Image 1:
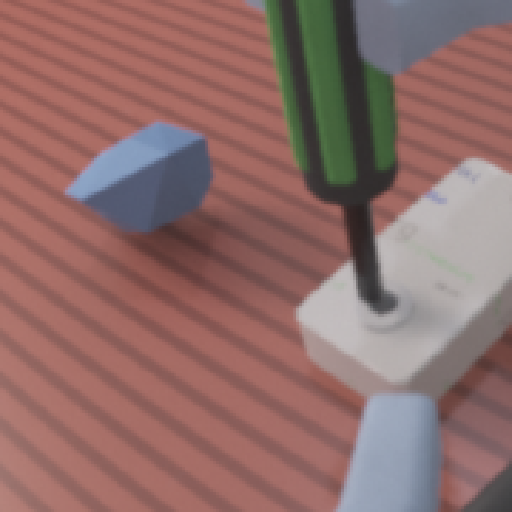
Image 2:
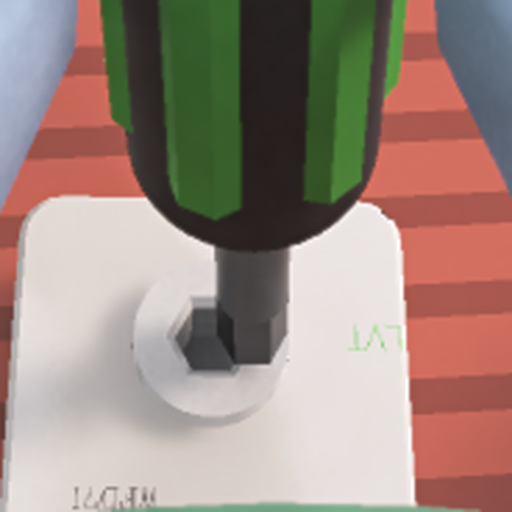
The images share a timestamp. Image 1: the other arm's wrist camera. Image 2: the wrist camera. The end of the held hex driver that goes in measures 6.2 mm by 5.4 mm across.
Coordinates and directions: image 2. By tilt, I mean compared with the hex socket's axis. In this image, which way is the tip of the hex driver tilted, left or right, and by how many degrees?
Right, 3 degrees

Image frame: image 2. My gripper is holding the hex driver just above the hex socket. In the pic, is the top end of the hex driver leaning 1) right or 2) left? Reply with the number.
2

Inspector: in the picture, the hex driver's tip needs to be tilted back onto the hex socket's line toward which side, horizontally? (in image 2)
Left

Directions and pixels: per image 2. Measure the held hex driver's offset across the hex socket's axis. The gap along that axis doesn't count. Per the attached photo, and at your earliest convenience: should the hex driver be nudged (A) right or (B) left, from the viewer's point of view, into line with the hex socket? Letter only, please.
B

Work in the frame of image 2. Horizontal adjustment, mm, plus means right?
-4 mm

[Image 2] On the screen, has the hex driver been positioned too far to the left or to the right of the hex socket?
It has been positioned too far to the right.
